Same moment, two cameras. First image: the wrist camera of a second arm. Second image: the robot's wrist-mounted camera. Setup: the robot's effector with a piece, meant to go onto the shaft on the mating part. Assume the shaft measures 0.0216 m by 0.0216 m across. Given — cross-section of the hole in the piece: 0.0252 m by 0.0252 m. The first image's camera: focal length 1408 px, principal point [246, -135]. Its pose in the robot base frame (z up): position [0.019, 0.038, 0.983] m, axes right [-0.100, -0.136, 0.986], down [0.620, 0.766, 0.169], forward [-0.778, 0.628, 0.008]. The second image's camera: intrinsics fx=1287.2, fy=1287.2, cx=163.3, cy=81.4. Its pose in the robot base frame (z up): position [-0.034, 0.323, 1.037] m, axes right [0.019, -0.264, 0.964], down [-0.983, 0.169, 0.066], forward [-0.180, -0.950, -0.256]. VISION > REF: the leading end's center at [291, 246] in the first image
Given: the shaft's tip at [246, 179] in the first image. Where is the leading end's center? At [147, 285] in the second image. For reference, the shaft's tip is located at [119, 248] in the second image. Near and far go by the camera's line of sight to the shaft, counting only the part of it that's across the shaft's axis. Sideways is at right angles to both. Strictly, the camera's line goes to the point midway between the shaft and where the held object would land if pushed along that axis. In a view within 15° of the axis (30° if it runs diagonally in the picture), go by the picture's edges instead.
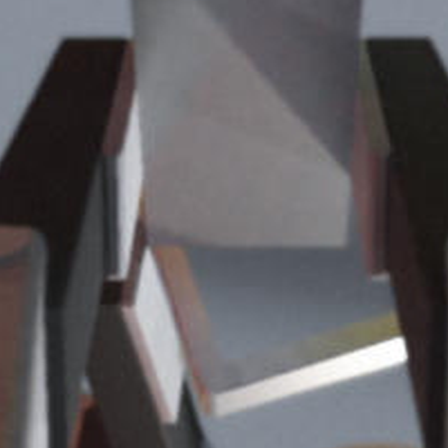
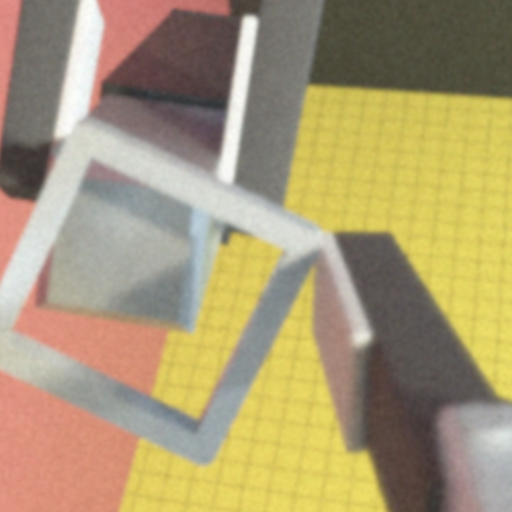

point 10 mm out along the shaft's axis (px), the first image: [246, 232]
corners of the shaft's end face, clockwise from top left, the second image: [61, 173], [194, 194], [178, 322], [47, 301]
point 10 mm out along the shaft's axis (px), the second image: [106, 273]
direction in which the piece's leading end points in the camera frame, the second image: [0.10, -0.17, 0.98]
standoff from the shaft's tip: 12 mm
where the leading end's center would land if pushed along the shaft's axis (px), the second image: [161, 253]
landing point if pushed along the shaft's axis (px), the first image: [293, 180]
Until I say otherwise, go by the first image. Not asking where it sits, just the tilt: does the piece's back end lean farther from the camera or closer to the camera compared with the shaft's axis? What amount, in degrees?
1° closer
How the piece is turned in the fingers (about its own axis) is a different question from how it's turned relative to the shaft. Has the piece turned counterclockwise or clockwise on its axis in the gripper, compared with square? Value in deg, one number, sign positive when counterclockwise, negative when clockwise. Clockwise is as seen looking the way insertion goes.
-24
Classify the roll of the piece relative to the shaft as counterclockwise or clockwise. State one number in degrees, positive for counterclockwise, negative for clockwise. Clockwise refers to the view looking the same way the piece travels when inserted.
-18
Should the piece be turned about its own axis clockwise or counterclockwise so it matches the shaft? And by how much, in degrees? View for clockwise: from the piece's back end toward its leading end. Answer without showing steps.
18° counterclockwise
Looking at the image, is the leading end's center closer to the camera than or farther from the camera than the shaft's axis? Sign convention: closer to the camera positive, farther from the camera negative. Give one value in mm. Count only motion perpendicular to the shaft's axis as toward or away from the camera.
0
